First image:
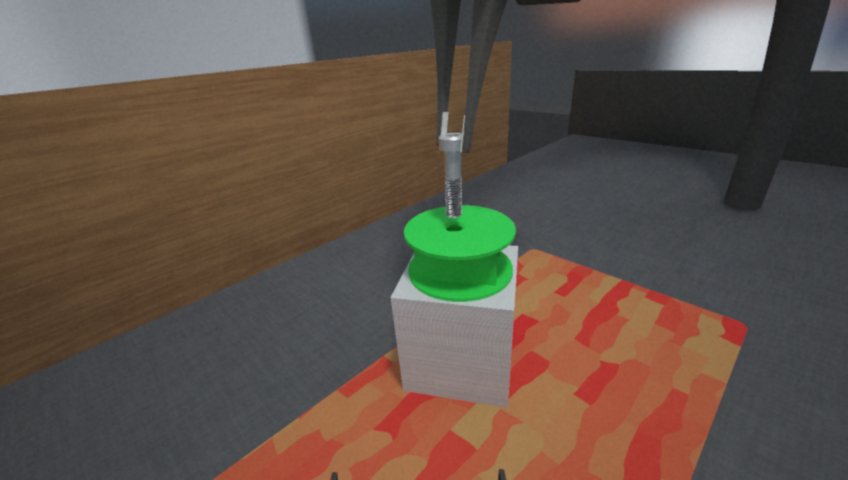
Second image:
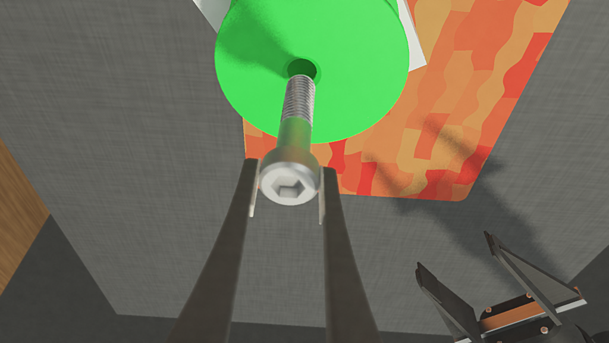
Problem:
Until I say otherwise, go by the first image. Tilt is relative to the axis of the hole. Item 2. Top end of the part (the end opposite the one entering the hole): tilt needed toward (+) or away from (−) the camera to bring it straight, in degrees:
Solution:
3°
